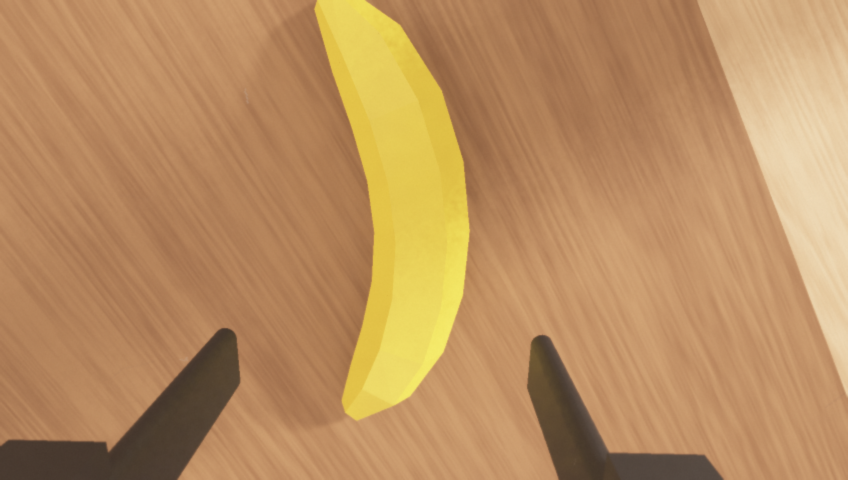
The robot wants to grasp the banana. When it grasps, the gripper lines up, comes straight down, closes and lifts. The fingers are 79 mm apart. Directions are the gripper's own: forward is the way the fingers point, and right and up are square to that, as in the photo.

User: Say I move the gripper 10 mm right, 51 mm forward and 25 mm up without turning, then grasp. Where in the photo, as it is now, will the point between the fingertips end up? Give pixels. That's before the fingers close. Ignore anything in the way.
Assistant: (422, 226)

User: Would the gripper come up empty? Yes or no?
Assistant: No

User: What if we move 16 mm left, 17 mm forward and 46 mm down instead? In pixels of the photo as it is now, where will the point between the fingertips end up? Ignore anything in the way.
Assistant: (340, 458)

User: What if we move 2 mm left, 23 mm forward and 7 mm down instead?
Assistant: (382, 343)

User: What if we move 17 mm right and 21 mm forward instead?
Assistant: (444, 328)

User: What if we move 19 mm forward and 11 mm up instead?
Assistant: (389, 298)
